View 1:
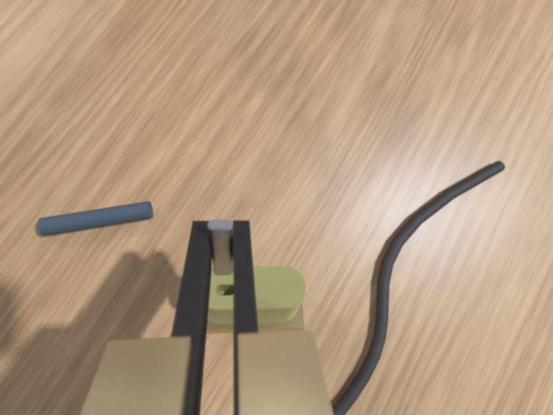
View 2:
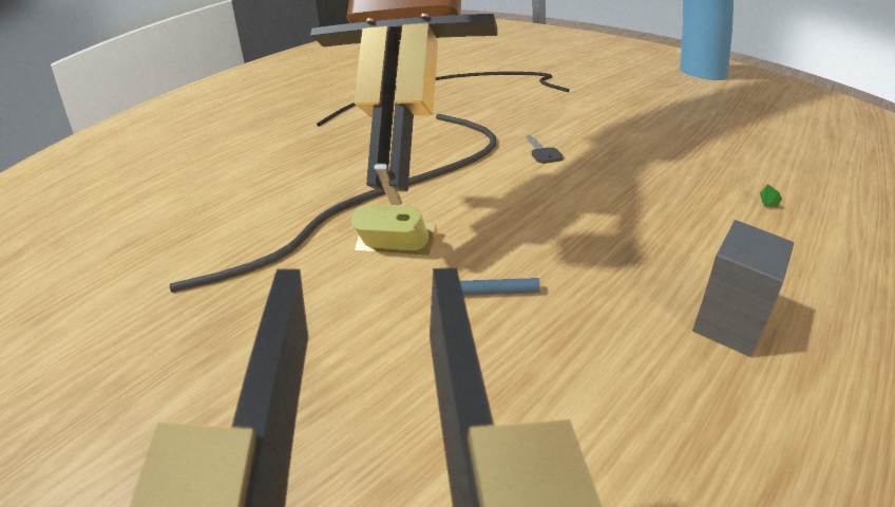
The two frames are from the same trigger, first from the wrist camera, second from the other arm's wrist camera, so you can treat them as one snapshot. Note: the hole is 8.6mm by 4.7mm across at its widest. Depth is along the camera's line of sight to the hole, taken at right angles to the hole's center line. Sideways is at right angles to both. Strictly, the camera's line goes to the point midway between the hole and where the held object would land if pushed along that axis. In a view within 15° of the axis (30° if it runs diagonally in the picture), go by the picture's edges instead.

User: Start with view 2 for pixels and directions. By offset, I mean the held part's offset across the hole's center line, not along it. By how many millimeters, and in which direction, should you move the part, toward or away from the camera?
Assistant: 1.0 mm away from the camera
